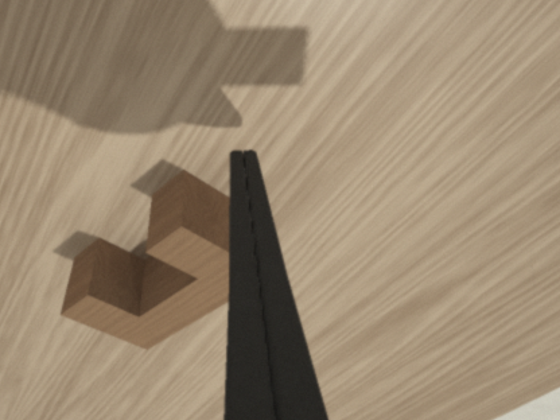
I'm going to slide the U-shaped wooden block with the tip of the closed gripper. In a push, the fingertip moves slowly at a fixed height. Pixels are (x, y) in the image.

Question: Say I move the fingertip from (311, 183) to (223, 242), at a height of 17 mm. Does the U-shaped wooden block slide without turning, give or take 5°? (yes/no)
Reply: yes
